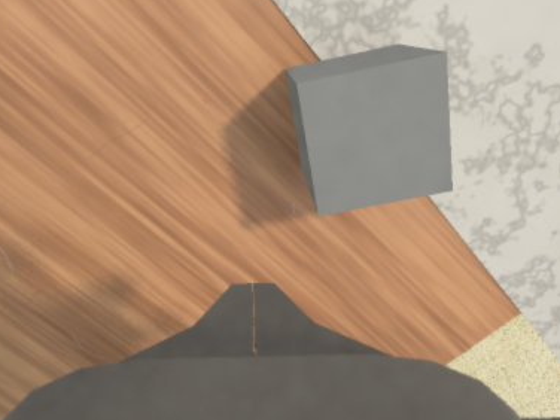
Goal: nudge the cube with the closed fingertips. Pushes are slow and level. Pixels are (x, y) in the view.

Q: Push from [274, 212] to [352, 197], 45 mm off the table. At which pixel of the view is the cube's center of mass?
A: [361, 124]

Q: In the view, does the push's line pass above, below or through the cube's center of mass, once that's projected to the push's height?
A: Below it

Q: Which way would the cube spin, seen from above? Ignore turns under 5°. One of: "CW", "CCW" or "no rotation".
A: CCW
